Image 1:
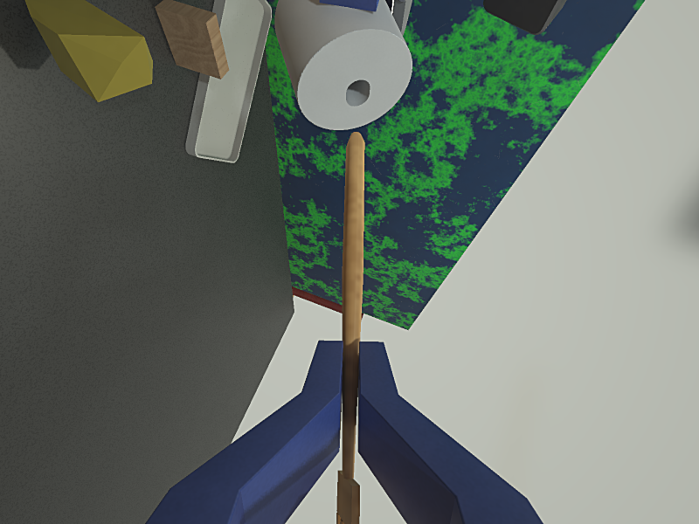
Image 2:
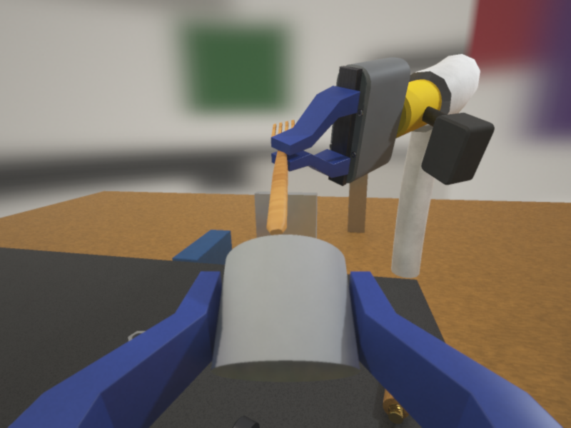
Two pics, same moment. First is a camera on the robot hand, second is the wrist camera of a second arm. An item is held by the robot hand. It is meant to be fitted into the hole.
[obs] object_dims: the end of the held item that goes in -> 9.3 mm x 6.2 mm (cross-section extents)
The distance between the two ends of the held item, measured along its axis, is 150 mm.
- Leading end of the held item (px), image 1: [355, 136]
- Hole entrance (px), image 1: [357, 93]
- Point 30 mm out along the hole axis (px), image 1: [382, 155]
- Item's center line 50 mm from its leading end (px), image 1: [352, 260]
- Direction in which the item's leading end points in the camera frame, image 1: [0.02, -0.94, 0.35]
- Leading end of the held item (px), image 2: [276, 232]
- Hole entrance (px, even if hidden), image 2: [276, 264]
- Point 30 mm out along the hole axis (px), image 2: [277, 203]
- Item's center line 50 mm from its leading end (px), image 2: [280, 178]
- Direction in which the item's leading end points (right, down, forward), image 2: [-0.02, 0.58, -0.81]
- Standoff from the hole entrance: 18.9 mm
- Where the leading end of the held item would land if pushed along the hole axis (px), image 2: [275, 272]
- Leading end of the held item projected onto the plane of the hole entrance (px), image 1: [341, 98]
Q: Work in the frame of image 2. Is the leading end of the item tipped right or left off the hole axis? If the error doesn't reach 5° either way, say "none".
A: none
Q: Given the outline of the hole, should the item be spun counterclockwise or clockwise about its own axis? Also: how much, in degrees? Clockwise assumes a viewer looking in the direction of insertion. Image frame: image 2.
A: Counterclockwise, 13°
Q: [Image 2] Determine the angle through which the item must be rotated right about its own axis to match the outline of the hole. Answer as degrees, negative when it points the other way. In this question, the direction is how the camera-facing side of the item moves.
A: 13
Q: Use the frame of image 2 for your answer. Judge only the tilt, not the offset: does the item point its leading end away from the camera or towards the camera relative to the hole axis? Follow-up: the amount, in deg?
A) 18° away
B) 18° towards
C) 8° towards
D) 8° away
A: B
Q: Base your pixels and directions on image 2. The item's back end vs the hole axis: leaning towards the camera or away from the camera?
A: Away
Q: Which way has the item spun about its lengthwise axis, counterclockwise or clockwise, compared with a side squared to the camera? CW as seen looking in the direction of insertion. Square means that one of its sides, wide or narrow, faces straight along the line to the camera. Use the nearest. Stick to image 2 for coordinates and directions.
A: Clockwise
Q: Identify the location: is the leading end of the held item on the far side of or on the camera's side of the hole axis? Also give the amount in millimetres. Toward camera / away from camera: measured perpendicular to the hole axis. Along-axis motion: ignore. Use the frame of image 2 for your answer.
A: Far side, 6.9 mm
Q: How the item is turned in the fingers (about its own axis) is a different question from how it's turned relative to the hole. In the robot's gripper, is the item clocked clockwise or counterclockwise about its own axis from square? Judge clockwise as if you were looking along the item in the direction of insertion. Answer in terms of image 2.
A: Clockwise
